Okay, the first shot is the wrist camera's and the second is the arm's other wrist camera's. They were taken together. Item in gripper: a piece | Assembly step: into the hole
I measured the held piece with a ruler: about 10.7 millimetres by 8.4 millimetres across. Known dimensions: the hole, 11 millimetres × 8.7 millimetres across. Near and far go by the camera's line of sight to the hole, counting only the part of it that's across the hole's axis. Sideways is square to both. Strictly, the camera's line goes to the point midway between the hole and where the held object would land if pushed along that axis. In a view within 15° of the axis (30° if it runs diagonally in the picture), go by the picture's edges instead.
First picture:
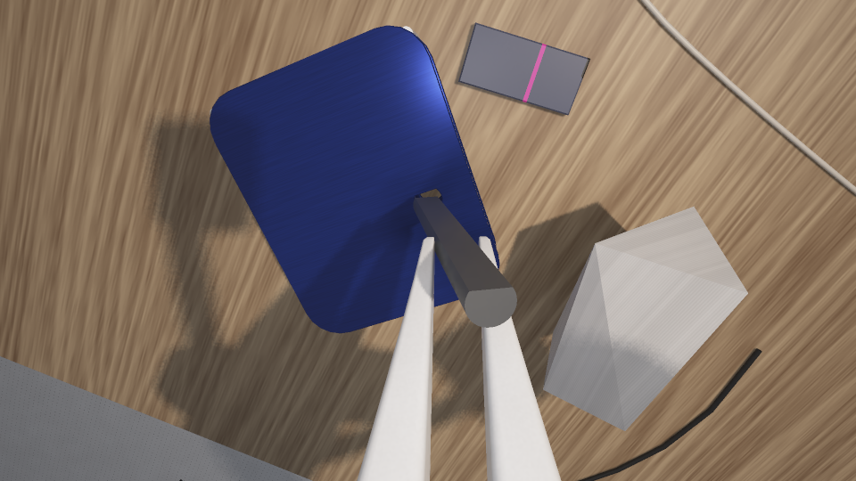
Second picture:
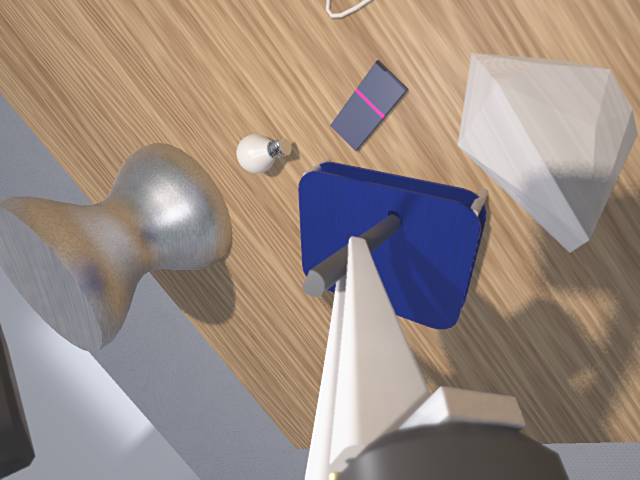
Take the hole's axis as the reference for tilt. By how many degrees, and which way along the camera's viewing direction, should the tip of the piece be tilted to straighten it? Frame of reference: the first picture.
7° toward the camera
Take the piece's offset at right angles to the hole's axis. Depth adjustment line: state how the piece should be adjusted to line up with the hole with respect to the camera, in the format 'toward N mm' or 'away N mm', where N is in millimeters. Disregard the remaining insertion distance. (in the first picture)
toward 1.0 mm
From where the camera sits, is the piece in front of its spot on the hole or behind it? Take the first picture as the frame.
behind
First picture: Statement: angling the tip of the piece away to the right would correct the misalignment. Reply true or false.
true
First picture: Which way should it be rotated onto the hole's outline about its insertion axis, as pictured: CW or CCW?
CCW
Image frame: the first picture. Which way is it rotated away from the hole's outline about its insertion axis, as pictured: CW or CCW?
CW
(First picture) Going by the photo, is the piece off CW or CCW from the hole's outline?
It's off 19° CW.
